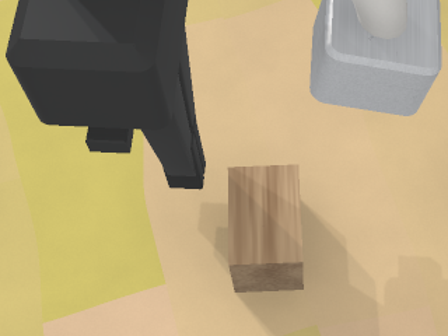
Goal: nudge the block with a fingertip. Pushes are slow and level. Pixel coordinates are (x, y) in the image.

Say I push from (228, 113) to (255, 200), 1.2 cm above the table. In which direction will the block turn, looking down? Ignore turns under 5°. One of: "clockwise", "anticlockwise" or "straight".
straight
